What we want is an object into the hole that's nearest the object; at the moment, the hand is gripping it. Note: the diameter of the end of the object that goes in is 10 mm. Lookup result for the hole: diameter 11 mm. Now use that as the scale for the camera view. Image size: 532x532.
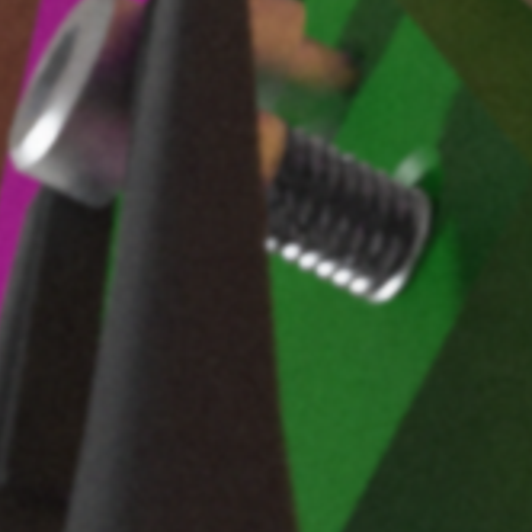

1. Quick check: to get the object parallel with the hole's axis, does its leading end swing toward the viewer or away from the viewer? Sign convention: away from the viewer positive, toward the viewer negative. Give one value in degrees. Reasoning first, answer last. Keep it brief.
Leading end at (399, 248)
30 mm back along its center line: (76, 83)
If it were straight, that would be at (63, 107)
The difference has a component of 2.0 px toward the viewer
At about 2.18 px/mm, that's 2.0 / 2.18 = 0.9 mm
Its tail end leans asin(0.9 / 30) = 2° that way, so its leading end points away from the viewer
So: -2
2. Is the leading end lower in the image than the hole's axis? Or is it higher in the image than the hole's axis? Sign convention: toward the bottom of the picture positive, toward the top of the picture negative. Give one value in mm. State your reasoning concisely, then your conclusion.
Leading end at (399, 248), hole at (401, 222)
Gap along the axis ≈ 0.5 mm
Pushed straight in, it lands at (404, 250)
Its miss has a component of 24.4 px toward the bottom of the picture
Scale that way ≈ 12.26 px/mm
Offset = 24.4 / 12.26 = 2.0 mm
So: +2.0
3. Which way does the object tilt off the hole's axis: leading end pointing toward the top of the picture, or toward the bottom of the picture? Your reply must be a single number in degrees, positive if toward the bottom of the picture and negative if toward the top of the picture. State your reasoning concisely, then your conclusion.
Leading end at (399, 248)
30 mm back along its center line: (76, 83)
If it were straight, that would be at (63, 107)
The difference has a component of 26.6 px toward the top of the picture
At about 13.09 px/mm, that's 26.6 / 13.09 = 2.0 mm
Its tail end leans asin(2.0 / 30) = 4° that way, so its leading end points toward the bottom of the picture
So: +4
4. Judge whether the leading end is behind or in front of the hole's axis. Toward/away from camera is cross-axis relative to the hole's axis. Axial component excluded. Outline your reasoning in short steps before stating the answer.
Leading end at (399, 248), hole at (401, 222)
Gap along the axis ≈ 0.5 mm
Pushed straight in, it lands at (404, 250)
Its miss has a component of 13.5 px toward the viewer
Scale that way ≈ 4.51 px/mm
Offset = 13.5 / 4.51 = 3.0 mm
So: In front
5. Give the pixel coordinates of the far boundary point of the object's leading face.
(378, 238)
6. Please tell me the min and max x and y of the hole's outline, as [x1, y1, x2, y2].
[368, 160, 435, 285]
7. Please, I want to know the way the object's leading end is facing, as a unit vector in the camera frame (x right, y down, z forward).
[0.85, 0.47, 0.25]
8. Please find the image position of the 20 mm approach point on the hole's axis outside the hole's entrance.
(186, 131)
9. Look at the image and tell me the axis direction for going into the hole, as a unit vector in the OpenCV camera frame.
[0.88, 0.41, 0.23]
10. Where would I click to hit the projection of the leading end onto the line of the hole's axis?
(396, 220)
